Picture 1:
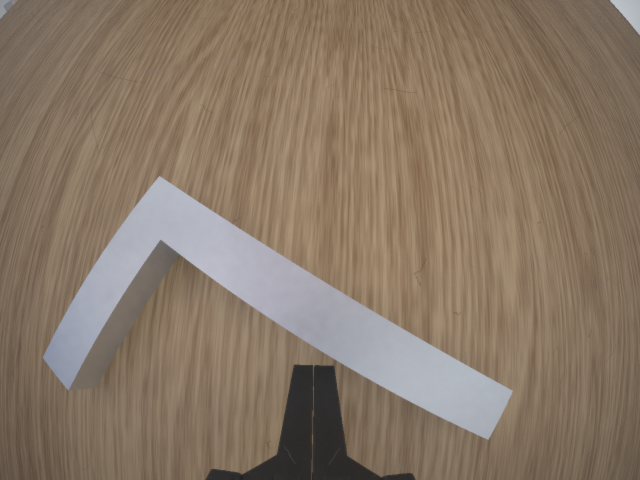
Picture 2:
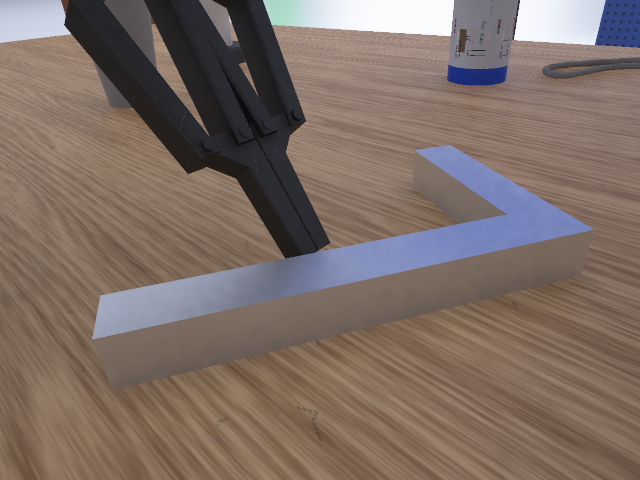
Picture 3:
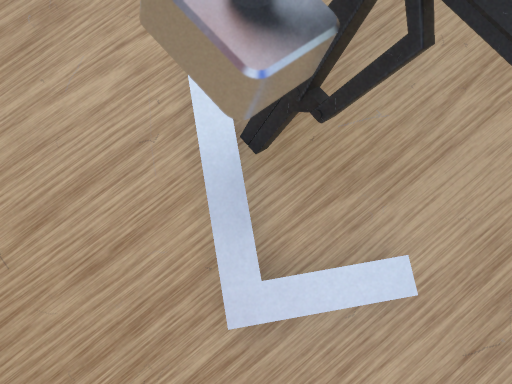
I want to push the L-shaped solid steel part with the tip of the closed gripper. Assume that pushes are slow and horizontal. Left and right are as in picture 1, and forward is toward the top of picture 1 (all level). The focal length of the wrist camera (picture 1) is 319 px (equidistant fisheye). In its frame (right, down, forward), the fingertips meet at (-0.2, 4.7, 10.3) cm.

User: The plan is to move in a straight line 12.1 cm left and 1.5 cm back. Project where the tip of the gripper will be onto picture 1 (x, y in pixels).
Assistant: (45, 374)

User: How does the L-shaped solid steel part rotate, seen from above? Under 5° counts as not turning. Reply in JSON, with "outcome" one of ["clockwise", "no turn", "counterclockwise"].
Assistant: {"outcome": "clockwise"}
